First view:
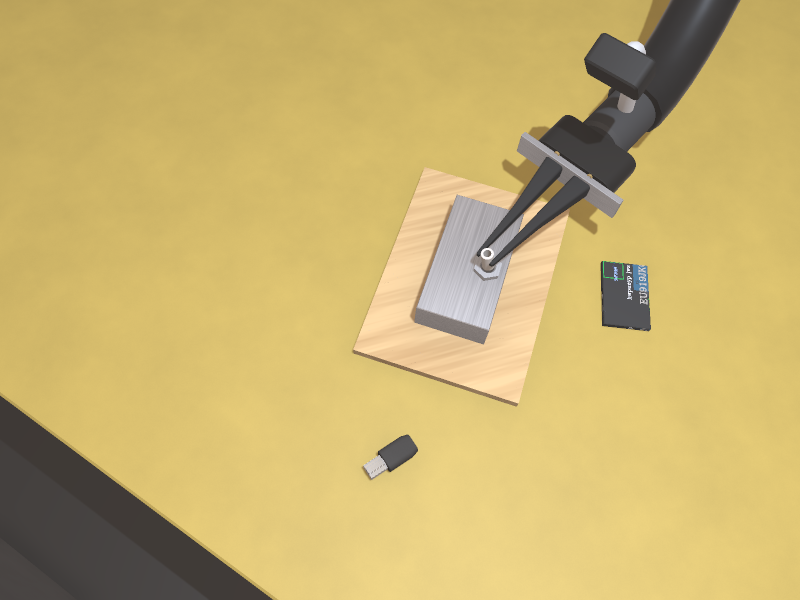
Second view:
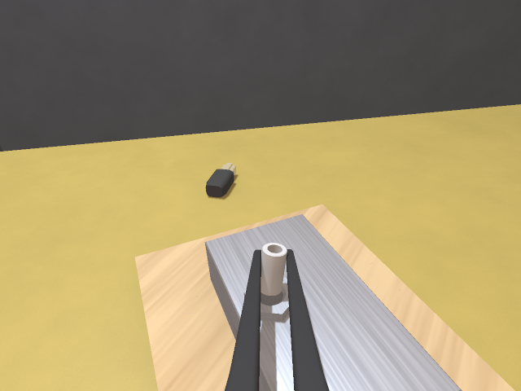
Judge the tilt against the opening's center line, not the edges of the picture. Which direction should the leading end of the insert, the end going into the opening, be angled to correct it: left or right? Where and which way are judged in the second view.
right
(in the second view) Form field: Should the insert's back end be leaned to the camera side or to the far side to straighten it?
The back end should be leaned 8.9° to the camera side.
